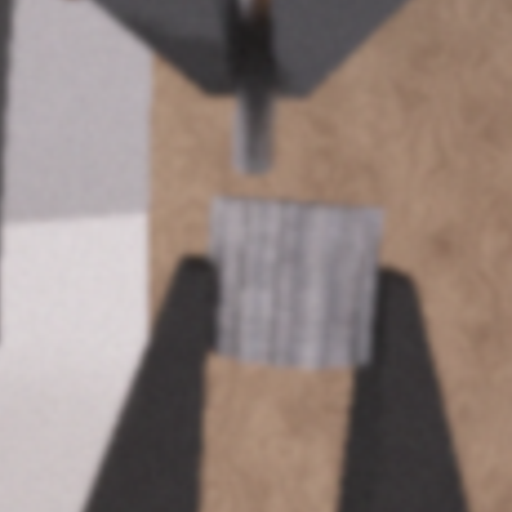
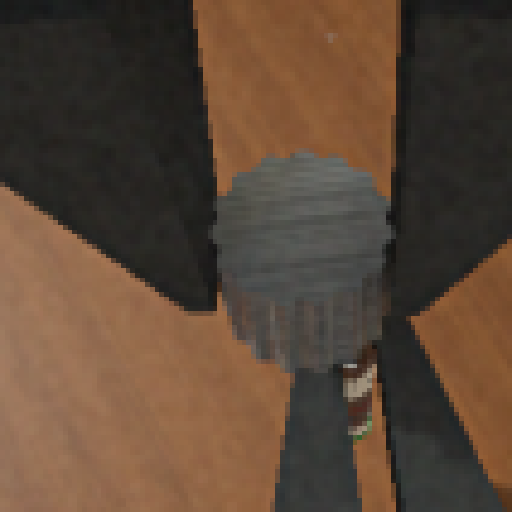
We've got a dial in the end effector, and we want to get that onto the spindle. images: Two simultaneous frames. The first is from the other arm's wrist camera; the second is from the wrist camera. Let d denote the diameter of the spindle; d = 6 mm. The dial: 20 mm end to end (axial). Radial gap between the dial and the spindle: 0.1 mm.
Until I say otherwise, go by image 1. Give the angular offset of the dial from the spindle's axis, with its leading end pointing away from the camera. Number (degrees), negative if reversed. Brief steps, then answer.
If it were straight, the dial would be seen about 80° from end-on
It's seen about 92° from end-on
Its rear end leans 92 - 80 = 12° farther from the camera, so its leading end points closer to the camera
=> -12
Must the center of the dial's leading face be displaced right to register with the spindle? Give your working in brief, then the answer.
Leading end at (297, 202), spindle at (253, 175)
Gap along the axis ≈ 4.7 mm
Pushed straight on, it lands at (299, 167)
Its miss has a component of 45.4 px right
Scale that way ≈ 7.35 px/mm
Offset = 45.4 / 7.35 = 6.2 mm
=> No
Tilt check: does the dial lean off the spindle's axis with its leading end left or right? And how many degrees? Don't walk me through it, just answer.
Right, 2 degrees
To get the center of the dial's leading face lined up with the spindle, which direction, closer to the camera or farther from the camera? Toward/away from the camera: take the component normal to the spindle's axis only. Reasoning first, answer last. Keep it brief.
Image 1: leading end at (297, 202), spindle at (253, 175)
Image 2: leading end at (307, 299), spindle at (346, 262)
Let g be the gap along the axis, d the offset away from image 1's camera, and s the offset to the right in image 1
s ≈ 6.2 mm
In image 1 it looks 3.3 mm out along the axis: 0.98 g + 0.2 d = 3.3
In image 2 it looks -5.0 mm out along the axis: 0.3 g + 0.95 d - 0.08 s = -5.0
Solving: g = 4.6 mm, d = -6.2 mm
=> Farther
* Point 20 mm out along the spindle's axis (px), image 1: (247, 319)
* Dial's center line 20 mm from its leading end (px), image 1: (286, 351)
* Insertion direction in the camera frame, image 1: [0.03, -0.98, 0.19]
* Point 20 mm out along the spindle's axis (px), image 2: (344, 217)
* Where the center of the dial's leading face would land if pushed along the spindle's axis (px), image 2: (308, 308)
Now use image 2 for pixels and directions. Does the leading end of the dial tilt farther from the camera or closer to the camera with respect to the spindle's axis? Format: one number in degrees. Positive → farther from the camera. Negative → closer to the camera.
-12
